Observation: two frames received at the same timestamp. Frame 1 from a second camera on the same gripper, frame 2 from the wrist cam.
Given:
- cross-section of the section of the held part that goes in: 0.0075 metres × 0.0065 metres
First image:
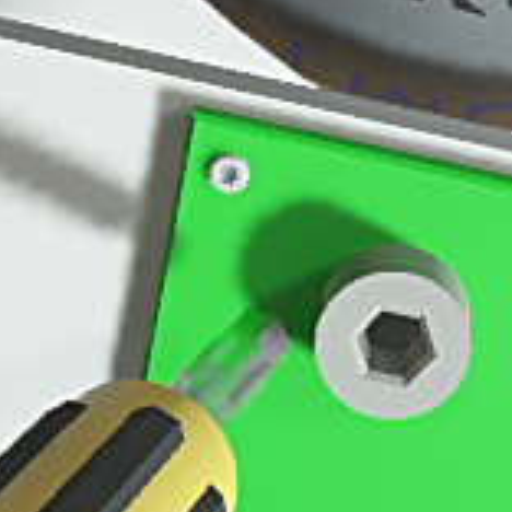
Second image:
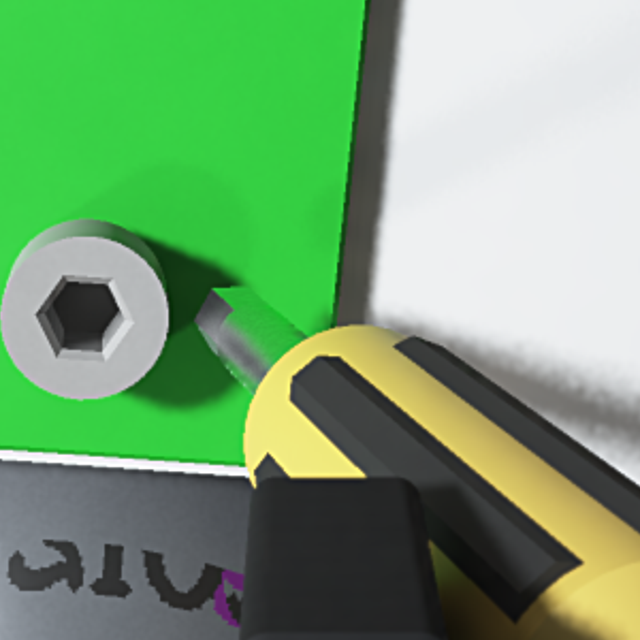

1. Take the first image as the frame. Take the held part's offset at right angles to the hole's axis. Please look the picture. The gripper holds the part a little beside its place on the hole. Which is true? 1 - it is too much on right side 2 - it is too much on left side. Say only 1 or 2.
2
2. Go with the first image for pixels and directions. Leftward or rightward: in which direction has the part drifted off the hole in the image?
Leftward
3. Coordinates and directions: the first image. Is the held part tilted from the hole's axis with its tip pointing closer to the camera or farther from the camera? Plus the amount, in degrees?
Farther, 1°
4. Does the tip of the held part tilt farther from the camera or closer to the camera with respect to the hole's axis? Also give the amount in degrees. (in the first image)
Farther, 1°
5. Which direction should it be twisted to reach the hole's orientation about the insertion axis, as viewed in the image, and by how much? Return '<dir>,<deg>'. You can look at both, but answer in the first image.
clockwise,6
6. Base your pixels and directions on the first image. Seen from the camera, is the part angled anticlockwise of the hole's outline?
Yes
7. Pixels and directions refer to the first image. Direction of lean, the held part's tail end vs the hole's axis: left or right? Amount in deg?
Left, 11°
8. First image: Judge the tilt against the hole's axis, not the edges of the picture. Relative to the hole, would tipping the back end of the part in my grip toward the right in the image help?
Yes
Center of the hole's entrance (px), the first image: (392, 346)
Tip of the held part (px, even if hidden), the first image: (259, 338)
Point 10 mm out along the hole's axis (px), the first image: (391, 379)
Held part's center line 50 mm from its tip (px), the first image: (113, 506)
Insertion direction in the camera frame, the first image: [0.08, -0.49, 0.87]
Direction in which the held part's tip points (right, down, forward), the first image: [0.27, -0.44, 0.86]
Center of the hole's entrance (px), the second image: (84, 318)
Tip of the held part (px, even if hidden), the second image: (228, 317)
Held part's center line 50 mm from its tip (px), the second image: (383, 463)
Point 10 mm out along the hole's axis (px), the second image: (82, 341)
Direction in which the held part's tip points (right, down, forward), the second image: [-0.29, -0.16, 0.94]
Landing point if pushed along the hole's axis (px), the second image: (227, 313)
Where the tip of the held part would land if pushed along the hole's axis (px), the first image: (261, 332)
